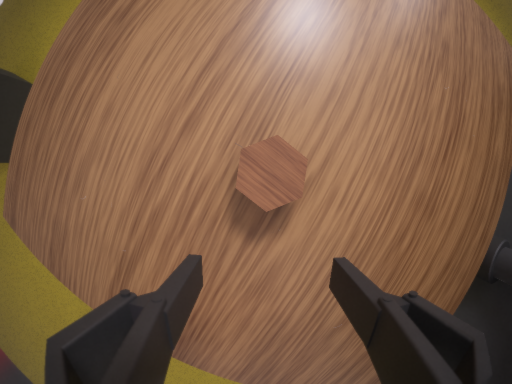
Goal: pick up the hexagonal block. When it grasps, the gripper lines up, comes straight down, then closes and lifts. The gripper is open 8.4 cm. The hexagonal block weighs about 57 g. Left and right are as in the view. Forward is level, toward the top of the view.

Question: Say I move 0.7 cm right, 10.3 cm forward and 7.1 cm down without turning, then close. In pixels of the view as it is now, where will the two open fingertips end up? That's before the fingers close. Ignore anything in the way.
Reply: [225, 127] and [316, 131]

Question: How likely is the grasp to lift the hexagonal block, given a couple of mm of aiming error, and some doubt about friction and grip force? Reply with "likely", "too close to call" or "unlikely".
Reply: unlikely

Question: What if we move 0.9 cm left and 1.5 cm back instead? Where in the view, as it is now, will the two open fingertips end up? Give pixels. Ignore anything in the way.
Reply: [191, 289] and [316, 293]

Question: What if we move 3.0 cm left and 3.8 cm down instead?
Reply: [178, 249] and [280, 254]

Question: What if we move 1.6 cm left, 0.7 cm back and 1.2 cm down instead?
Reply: [185, 271] and [302, 276]

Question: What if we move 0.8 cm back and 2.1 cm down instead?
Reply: [209, 269] and [321, 271]
